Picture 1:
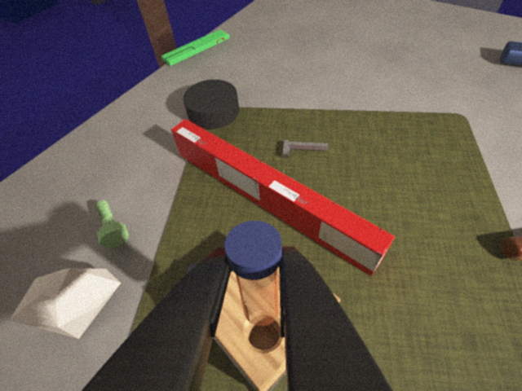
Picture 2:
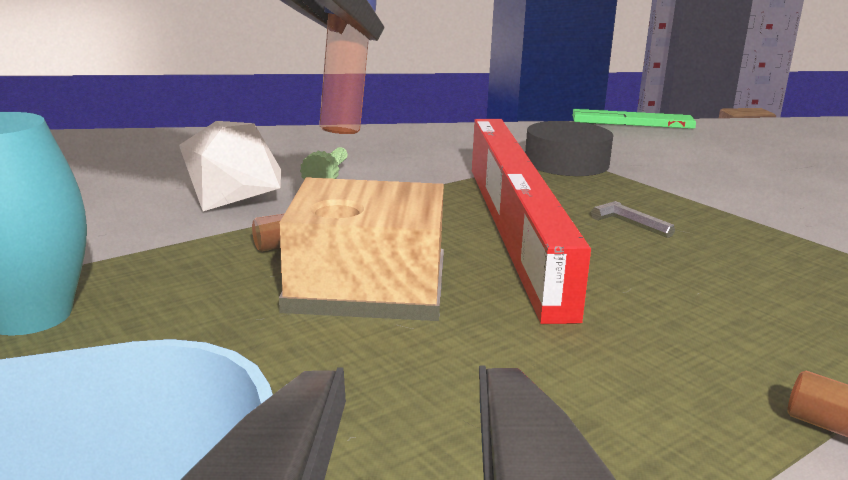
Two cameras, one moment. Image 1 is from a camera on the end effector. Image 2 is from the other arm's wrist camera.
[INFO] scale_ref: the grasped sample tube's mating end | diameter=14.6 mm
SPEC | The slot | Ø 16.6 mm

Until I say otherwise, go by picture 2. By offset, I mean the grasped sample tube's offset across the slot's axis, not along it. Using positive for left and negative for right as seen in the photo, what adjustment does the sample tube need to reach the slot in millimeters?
+1.1 mm
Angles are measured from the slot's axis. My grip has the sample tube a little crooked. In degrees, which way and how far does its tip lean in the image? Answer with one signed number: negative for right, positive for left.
5°
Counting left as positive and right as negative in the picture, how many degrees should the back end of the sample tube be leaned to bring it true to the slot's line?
5°
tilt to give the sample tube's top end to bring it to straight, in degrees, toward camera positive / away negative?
+4°
